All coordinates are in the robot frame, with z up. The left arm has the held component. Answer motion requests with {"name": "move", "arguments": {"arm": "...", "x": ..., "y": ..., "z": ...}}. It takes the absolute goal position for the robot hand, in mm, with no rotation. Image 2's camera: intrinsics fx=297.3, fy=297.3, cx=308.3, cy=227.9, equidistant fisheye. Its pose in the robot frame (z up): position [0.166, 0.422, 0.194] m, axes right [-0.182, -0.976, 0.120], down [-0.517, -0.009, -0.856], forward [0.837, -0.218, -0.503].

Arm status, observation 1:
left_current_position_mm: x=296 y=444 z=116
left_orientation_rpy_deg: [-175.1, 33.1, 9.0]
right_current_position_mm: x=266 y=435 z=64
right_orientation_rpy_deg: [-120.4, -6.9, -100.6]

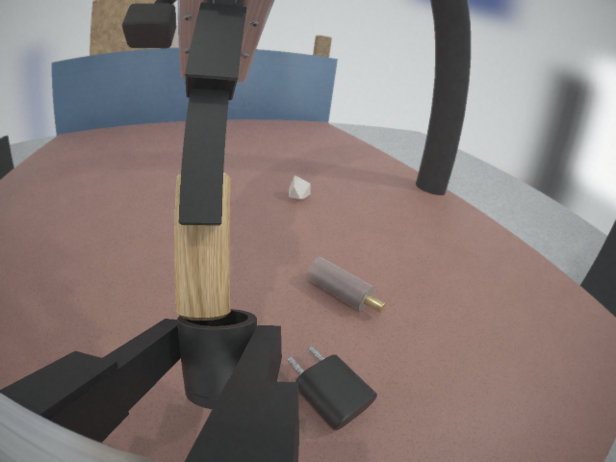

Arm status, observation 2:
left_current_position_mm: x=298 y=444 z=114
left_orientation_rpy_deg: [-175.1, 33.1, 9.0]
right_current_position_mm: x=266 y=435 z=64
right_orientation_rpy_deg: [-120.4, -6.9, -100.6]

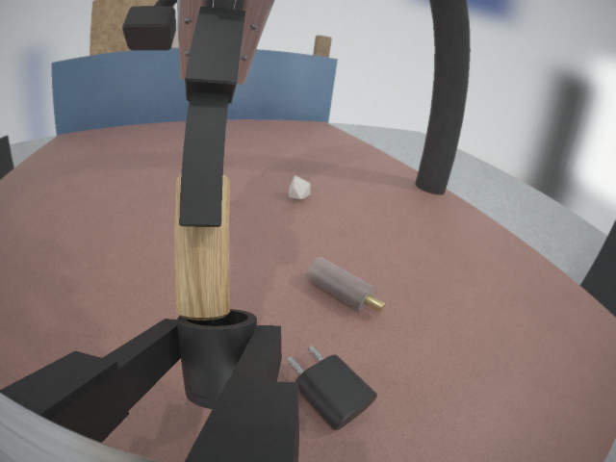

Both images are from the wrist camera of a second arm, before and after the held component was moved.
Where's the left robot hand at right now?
x=298 y=444 z=114

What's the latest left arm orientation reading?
[-175.1, 33.1, 9.0]

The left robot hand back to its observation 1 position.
{"name": "move", "arguments": {"arm": "left", "x": 296, "y": 444, "z": 116}}
